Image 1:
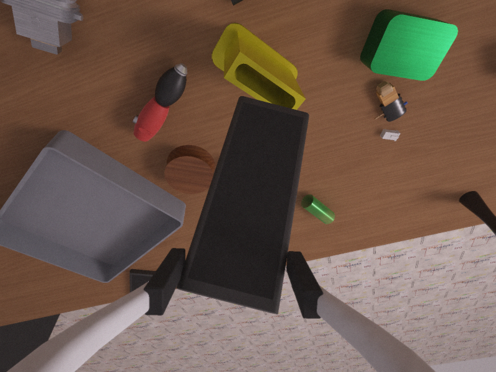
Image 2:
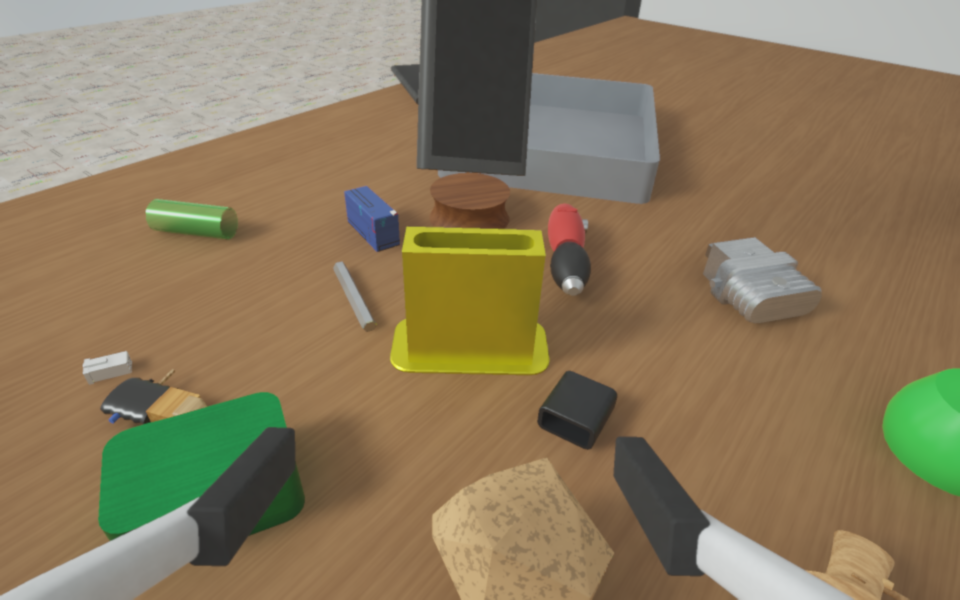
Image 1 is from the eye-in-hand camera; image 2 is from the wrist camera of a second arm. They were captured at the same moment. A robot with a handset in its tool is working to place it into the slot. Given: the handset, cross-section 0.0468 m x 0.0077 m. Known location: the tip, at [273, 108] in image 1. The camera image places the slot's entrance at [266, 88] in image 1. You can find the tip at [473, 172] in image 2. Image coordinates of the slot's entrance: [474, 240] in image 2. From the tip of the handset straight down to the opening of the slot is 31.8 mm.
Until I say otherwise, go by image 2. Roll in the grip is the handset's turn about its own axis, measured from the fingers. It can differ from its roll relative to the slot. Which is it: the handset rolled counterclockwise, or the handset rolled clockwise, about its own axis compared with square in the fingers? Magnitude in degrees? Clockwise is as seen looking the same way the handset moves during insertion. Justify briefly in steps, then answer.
Across its tip, its midline runs from [417, 168] to [523, 175]
Square in the fingers, that would run from [420, 168] to [520, 175]
So it's rolled about 5° clockwise
=> clockwise, 5°
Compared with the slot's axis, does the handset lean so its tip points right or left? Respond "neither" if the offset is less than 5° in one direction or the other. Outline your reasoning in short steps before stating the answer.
Tip at [473, 172]
50 mm back along its center line: [479, 37]
If it were straight, that would be at [477, 36]
The difference has a component of 2.6 px right
At about 2.78 px/mm, that's 2.6 / 2.78 = 0.9 mm
Its tail end leans asin(0.9 / 50) = 1° that way, so its tip points left
=> neither
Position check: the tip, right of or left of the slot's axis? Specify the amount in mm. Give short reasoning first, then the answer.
Tip at [473, 172], slot at [474, 240]
Gap along the axis ≈ 31.8 mm
Pushed straight in, it lands at [471, 241]
Its miss has a component of 2.9 px left
Scale that way ≈ 2.33 px/mm
Offset = 2.9 / 2.33 = 1.2 mm
=> left, 1.2 mm
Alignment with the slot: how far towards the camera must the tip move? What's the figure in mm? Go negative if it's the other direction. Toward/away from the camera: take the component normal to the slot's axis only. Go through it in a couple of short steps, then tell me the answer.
Image 2: tip at [473, 172], slot at [474, 240]
Image 1: tip at [273, 108], slot at [266, 88]
Let g be the gap along the axis, d the offset away from image 2's camera, and s the offset to the right in image 2
s ≈ -1.3 mm
In image 2 it looks 26.8 mm out along the axis: 0.85 g + 0.52 d = 26.8
In image 1 it looks 1.2 mm across the axis (right is positive): -0.8 d - 0.6 s = 1.2
Solving: g = 31.9 mm, d = -0.5 mm
=> -0.5
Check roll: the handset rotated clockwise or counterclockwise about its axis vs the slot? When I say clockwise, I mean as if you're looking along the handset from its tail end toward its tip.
counterclockwise
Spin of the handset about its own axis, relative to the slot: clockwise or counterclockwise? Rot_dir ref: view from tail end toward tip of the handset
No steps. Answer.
counterclockwise
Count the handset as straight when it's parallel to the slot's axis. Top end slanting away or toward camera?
away
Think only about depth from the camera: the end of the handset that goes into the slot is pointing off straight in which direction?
Toward the camera
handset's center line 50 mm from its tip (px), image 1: [257, 173]
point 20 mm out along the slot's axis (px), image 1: [269, 100]
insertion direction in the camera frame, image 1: [-0.06, -0.66, 0.75]
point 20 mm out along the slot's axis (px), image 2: [475, 198]
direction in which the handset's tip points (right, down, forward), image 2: [-0.05, 0.98, 0.19]
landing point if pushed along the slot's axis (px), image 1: [268, 89]
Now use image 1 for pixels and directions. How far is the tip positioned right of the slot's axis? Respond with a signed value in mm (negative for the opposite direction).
1.2
